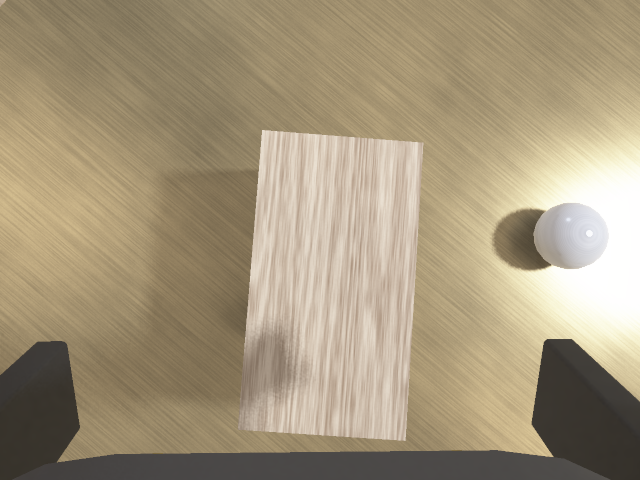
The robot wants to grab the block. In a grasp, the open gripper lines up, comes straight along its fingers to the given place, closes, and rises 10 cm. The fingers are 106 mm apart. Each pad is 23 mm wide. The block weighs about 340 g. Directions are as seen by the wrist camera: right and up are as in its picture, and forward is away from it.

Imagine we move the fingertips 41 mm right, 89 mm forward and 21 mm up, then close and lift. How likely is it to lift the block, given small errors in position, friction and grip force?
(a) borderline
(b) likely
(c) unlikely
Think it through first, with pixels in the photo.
Open fingertips: [284, 269] and [539, 268]
Their height above the table: 65 mm
Way in: a finger hits the block at [279, 307].
Answer: c
